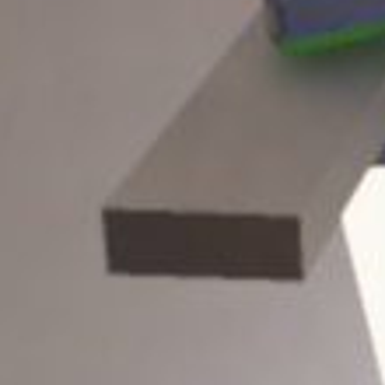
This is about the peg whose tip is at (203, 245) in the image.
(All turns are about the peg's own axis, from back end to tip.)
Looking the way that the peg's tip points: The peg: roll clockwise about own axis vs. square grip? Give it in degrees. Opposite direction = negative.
-5

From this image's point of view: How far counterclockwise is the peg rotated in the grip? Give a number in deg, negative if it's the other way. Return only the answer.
-5
